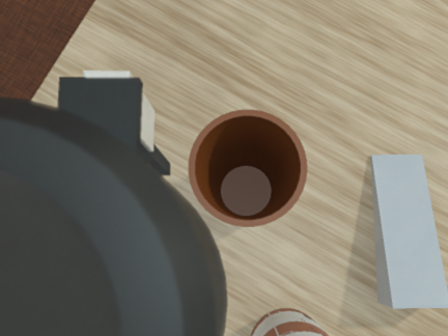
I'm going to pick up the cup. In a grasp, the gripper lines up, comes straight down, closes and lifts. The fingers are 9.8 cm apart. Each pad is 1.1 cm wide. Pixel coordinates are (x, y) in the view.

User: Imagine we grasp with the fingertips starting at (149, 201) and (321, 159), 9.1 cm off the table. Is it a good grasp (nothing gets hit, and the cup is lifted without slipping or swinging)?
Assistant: Yes.
